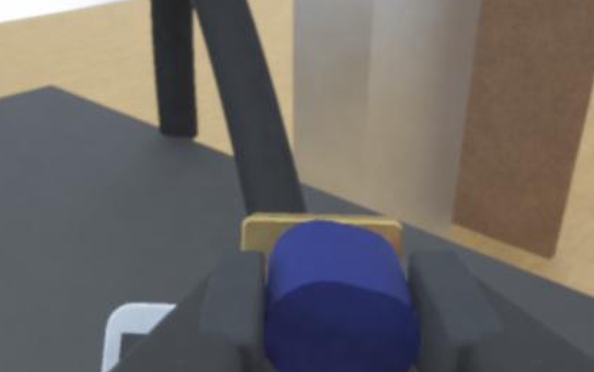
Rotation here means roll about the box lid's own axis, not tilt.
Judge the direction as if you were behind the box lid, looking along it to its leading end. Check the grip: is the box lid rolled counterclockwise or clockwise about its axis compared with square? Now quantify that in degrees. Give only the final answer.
Clockwise, 15 degrees

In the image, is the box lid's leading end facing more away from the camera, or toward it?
Away
